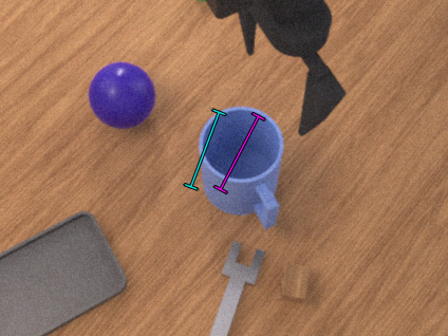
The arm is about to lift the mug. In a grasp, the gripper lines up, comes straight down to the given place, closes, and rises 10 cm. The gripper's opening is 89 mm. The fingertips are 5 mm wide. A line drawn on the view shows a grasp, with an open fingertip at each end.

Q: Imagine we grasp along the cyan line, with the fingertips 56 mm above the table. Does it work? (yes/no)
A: no
